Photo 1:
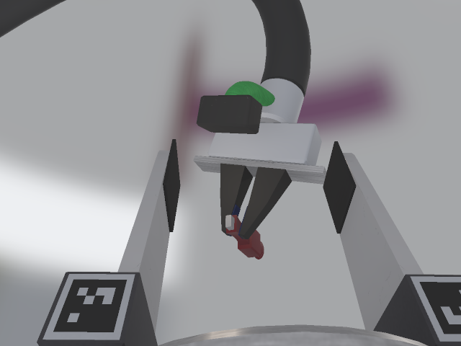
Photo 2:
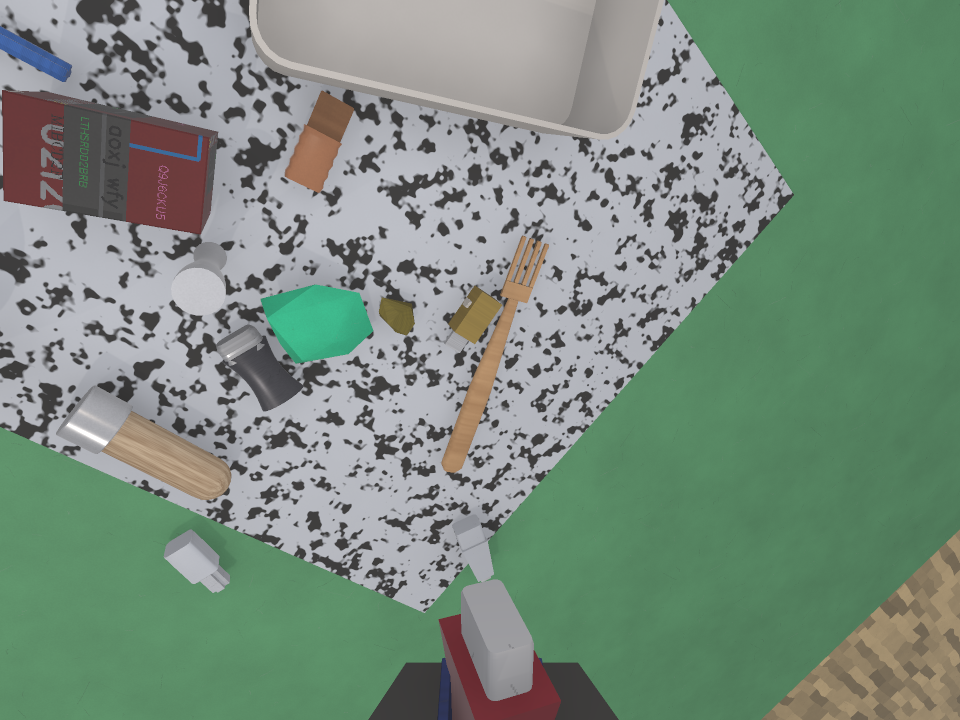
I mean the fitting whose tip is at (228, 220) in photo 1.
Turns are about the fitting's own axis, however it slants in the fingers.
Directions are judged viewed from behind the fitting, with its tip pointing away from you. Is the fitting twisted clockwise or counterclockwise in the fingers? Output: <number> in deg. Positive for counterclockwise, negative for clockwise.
-19
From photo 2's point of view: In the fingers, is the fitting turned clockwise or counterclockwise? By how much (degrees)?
Counterclockwise, 19 deg
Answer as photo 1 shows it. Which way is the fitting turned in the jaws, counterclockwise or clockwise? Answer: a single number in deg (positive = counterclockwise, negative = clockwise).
+19
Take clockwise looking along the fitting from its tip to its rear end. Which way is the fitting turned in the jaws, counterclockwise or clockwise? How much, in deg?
Counterclockwise, 19 deg
